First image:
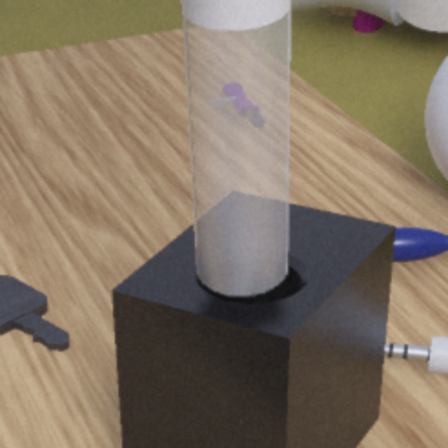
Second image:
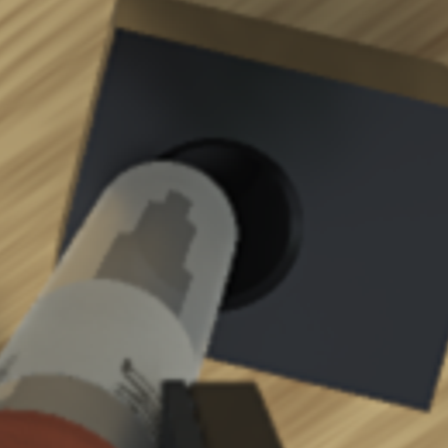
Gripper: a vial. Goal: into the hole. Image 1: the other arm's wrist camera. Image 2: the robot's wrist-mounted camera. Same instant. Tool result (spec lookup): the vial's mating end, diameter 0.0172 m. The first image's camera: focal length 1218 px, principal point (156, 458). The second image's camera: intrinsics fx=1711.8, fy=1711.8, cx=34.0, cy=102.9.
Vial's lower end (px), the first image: (242, 272)
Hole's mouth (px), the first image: (252, 275)
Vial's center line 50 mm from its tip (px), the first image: (236, 15)
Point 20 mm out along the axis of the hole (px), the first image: (253, 178)
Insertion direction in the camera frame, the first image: [0.04, 0.79, 0.61]
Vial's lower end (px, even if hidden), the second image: (164, 229)
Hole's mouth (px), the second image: (213, 226)
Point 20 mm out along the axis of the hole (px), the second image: (221, 269)
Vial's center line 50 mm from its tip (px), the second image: (104, 364)
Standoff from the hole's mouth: 3.8 mm
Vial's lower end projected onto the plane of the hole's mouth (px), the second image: (164, 222)
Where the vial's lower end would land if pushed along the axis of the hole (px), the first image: (242, 289)
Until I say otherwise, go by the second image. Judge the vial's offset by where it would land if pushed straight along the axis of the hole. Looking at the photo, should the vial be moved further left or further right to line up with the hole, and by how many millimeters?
Further right, 6.0 mm
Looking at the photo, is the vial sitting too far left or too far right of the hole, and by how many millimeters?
Too far left, 6.0 mm
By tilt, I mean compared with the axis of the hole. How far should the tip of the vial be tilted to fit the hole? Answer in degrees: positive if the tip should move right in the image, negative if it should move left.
-7°
